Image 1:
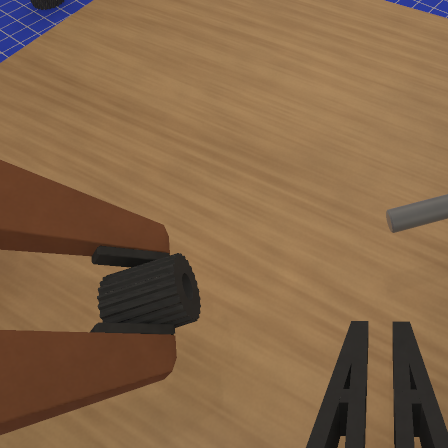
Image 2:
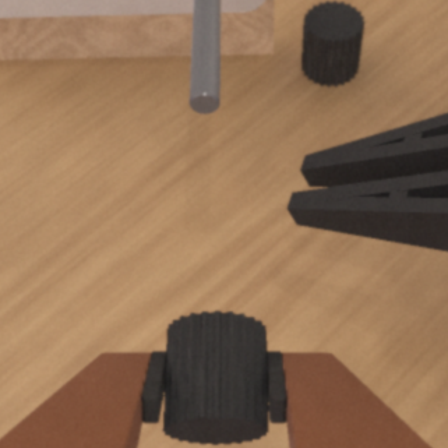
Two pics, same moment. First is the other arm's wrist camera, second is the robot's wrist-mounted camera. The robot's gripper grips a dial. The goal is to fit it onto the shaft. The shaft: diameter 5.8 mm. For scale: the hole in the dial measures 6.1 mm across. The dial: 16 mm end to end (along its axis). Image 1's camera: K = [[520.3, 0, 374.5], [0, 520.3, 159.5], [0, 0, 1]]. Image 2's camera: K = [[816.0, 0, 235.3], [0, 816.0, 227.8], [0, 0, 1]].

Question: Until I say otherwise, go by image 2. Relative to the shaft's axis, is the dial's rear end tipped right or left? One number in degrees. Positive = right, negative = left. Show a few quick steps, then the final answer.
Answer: Leading end at (216, 330)
10 mm back along its center line: (216, 393)
If it were straight, that would be at (216, 390)
The difference has a component of 0.3 px right
At about 6.77 px/mm, that's 0.3 / 6.77 = 0.0 mm
Its rear end leans asin(0.0 / 10) = 0° that way
=> 0
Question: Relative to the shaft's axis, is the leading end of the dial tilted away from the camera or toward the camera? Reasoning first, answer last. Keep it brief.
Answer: If it were straight, the dial would be seen about 62° from end-on
It's seen about 68° from end-on
Its rear end leans 68 - 62 = 6° away from the camera, so its leading end points toward the camera
=> toward
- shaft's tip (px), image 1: (388, 221)
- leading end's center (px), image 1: (187, 286)
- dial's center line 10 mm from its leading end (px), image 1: (142, 301)
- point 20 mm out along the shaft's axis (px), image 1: (306, 243)
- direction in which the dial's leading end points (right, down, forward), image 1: [0.95, -0.29, 0.10]
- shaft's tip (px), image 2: (204, 104)
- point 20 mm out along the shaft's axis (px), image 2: (202, 189)
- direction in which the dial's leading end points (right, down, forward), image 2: [0.00, -0.88, 0.48]
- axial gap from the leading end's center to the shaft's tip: 47.3 mm
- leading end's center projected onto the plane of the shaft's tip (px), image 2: (219, 104)
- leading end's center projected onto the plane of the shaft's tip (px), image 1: (392, 231)
